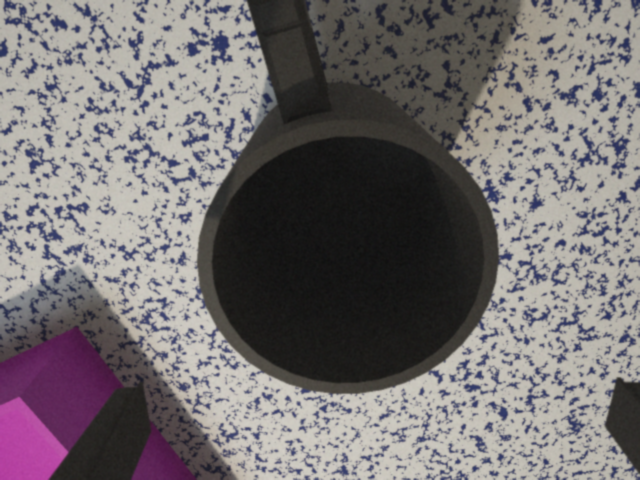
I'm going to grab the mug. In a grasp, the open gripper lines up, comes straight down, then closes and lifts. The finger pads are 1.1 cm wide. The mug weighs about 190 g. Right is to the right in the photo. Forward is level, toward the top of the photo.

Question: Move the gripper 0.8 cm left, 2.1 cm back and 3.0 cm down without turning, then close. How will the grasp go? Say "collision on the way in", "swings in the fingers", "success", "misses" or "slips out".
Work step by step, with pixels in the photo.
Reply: Open fingertips: (163, 395) and (497, 392)
Their height above the table: 9.1 cm
Way in: clear.
Between the pads: nothing. They close 0.6 cm short of it.
Answer: misses

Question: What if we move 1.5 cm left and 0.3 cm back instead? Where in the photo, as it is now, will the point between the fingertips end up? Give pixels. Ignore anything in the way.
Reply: (293, 416)

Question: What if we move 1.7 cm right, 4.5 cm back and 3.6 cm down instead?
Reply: (420, 448)

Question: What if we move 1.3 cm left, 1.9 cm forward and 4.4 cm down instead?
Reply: (307, 221)

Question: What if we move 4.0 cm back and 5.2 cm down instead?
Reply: (354, 395)

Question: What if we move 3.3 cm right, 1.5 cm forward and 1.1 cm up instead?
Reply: (612, 370)
